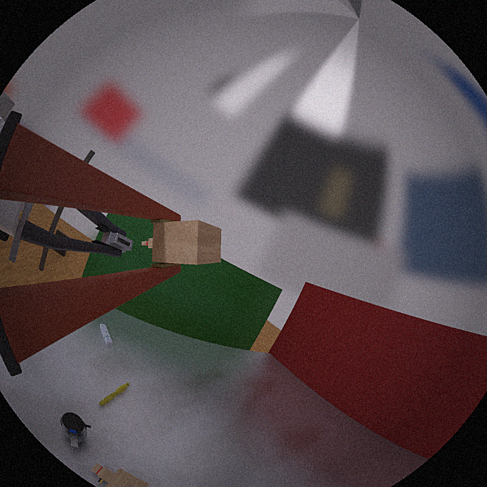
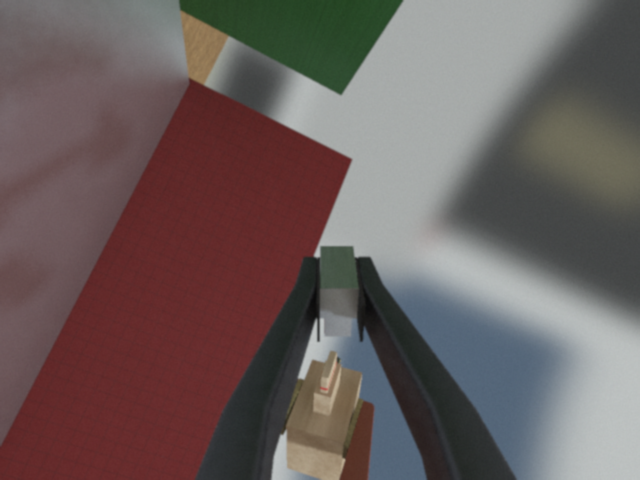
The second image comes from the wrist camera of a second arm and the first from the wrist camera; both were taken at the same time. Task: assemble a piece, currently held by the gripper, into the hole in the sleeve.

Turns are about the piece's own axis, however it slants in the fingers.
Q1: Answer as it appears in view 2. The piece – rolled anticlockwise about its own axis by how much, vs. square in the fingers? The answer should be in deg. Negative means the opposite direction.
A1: +3
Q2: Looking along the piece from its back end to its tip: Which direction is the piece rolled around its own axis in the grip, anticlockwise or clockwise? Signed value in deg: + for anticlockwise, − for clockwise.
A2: -3
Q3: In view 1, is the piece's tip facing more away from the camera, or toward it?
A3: away
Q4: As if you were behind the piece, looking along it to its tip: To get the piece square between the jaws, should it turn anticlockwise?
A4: yes
